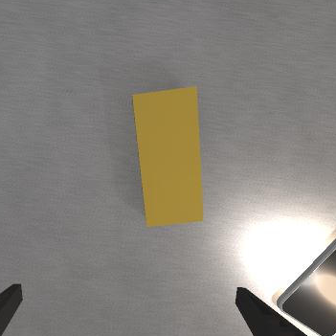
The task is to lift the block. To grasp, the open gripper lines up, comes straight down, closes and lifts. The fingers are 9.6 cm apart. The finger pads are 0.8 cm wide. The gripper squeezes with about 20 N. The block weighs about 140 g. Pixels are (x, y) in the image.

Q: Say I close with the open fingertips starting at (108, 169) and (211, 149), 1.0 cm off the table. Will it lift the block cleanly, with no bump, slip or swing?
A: Yes.
